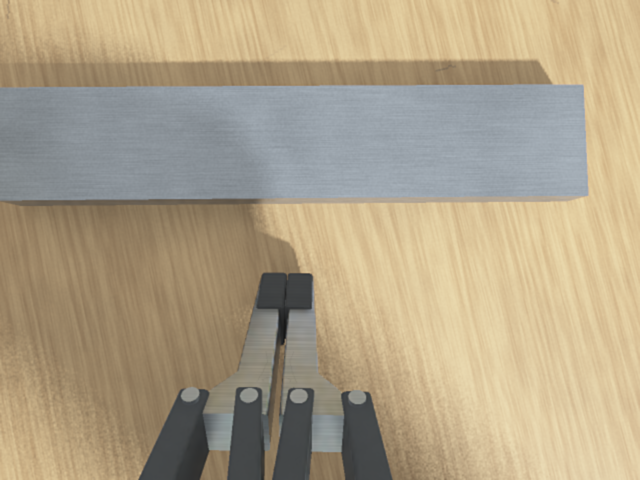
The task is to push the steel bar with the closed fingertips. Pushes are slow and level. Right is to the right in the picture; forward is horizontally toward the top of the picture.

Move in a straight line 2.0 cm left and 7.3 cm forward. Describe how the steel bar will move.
It slides, and turns clockwise by about 20° (seen from above).
